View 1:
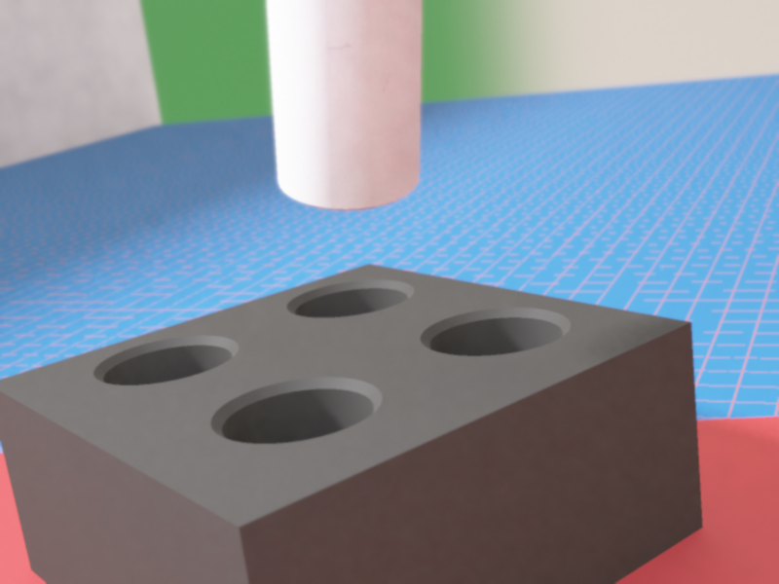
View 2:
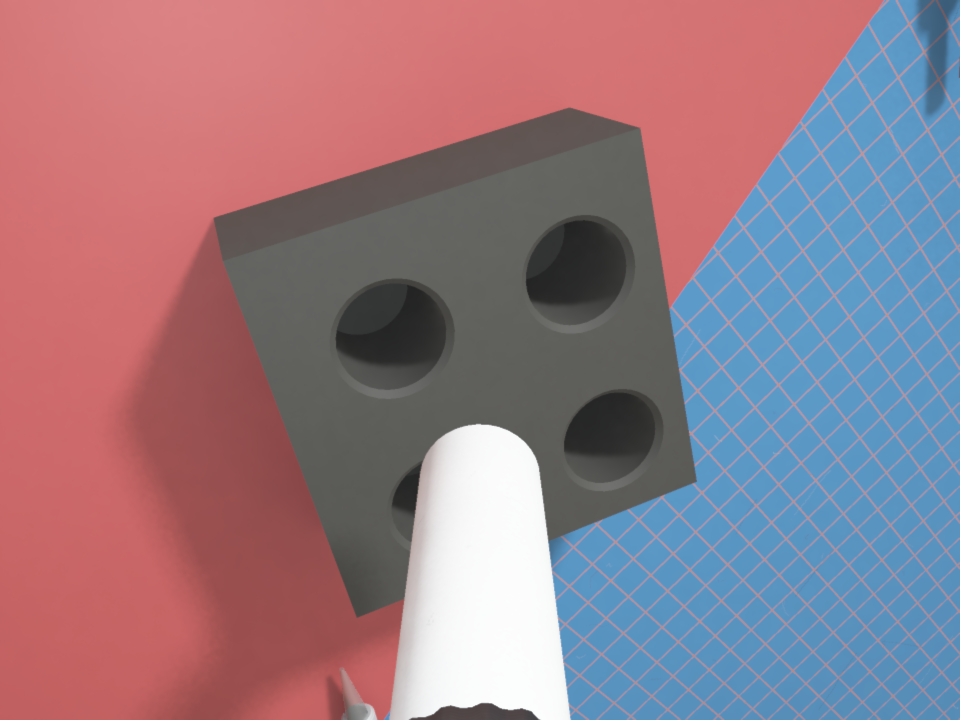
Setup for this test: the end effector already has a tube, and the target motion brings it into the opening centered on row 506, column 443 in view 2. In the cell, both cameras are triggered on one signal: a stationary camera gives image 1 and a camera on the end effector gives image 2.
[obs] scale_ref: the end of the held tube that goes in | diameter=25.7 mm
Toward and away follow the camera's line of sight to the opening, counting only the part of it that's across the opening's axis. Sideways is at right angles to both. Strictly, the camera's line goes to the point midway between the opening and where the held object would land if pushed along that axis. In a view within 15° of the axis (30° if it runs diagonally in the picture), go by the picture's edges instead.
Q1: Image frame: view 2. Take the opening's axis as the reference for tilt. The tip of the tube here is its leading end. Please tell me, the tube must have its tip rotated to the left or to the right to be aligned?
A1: To the left.

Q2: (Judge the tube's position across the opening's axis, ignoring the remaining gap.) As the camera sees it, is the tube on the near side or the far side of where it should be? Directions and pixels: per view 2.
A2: the near side

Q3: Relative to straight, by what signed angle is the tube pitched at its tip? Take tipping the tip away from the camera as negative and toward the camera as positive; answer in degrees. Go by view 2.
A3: -8°

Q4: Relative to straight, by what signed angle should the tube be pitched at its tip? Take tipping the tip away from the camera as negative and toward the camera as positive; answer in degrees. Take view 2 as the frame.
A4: +8°
